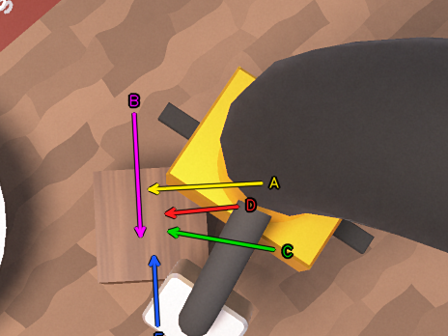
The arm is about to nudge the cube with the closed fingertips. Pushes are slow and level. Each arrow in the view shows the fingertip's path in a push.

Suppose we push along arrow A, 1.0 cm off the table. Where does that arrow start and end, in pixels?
From (261, 183) to (149, 189)

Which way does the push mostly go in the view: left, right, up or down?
left

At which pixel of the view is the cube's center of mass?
(152, 227)

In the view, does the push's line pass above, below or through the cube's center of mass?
Above it

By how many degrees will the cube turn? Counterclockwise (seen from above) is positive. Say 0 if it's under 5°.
50
